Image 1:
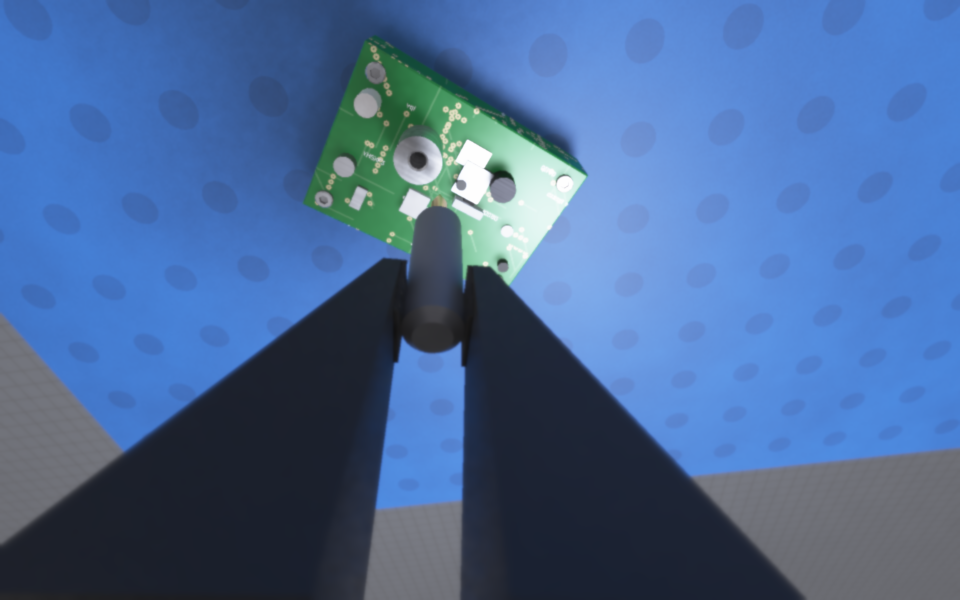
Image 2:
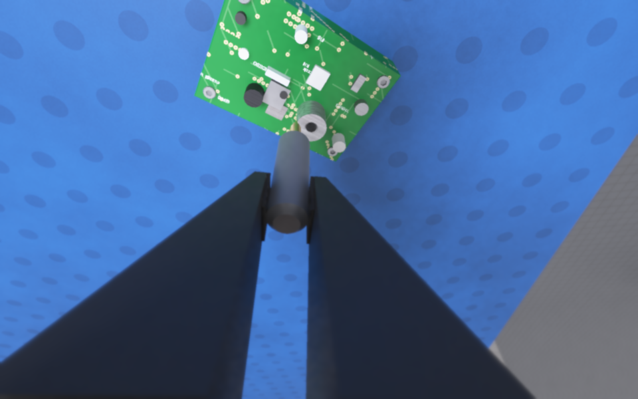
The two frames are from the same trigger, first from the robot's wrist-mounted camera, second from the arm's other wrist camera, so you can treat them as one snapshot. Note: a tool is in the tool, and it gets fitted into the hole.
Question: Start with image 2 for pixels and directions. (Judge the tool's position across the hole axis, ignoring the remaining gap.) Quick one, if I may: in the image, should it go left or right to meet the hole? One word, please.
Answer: right
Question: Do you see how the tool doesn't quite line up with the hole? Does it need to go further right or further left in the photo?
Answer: It needs to go further right.
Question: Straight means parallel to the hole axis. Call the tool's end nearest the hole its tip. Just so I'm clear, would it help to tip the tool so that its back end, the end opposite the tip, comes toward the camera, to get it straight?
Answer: No
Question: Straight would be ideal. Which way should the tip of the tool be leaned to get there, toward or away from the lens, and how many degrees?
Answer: Toward the lens, 3°
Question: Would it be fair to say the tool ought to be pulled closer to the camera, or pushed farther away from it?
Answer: pushed
